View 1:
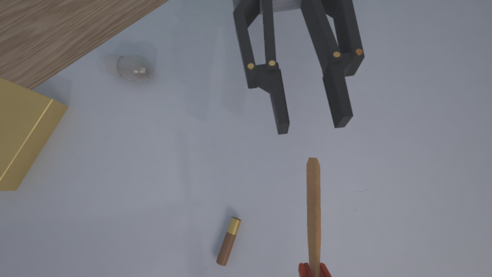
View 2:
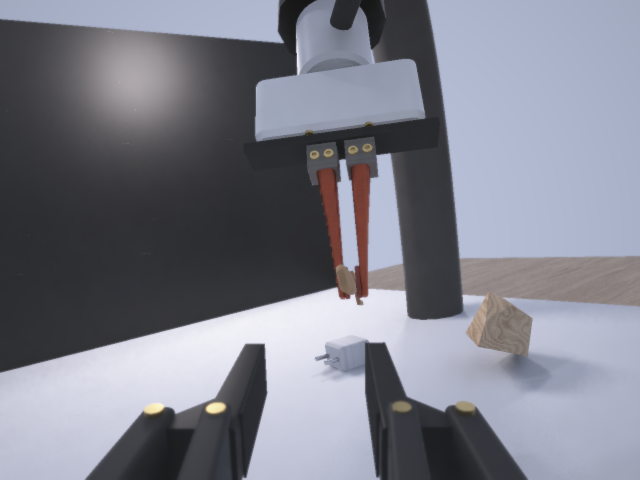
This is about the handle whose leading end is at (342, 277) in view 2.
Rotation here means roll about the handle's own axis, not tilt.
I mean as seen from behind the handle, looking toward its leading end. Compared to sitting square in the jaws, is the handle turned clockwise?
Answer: Yes
